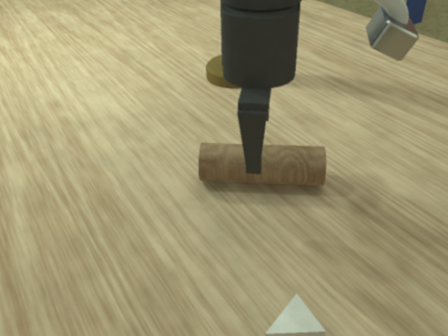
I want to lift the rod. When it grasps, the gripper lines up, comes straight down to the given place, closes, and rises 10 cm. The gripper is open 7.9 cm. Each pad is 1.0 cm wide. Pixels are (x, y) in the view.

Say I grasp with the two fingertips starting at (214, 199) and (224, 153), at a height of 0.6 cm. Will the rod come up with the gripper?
Yes
